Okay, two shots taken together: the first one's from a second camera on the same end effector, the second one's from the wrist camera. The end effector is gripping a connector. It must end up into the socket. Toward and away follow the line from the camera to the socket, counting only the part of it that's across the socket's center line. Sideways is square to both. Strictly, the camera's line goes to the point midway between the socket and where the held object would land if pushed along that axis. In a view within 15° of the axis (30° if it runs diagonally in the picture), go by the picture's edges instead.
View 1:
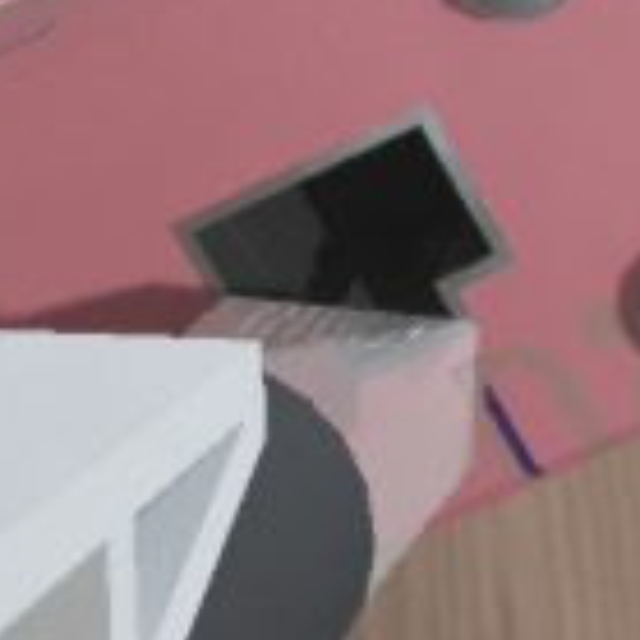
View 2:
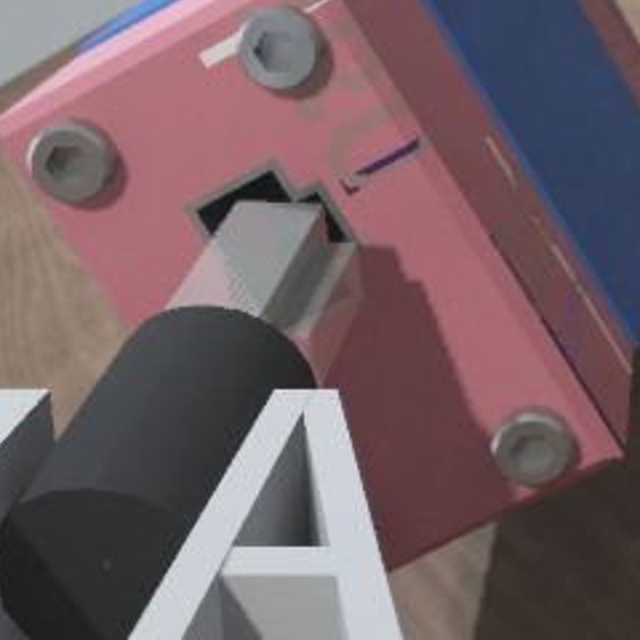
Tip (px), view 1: (351, 377)
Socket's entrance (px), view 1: (343, 243)
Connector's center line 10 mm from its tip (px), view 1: (264, 468)
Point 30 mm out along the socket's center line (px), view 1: (167, 580)
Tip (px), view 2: (289, 267)
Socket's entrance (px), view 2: (274, 252)
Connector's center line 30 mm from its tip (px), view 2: (135, 537)
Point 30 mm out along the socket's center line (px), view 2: (156, 439)
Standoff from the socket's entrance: 7 mm
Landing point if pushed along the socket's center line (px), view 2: (311, 230)
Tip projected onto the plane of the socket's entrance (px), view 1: (384, 305)

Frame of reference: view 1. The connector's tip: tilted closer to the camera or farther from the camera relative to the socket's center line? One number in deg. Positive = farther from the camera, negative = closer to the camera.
+1

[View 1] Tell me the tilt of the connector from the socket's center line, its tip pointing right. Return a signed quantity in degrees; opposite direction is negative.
+10

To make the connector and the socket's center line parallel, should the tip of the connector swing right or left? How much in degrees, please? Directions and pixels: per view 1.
Left, 10°

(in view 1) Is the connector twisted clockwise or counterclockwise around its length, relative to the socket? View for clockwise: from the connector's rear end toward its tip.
Clockwise

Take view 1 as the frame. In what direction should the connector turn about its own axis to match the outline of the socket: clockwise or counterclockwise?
Counterclockwise

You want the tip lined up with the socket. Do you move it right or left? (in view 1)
Left

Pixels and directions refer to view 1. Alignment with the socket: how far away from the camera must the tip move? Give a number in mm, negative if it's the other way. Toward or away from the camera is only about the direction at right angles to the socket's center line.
-2

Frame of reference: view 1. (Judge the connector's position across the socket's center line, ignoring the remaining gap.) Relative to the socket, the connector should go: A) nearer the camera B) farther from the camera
A
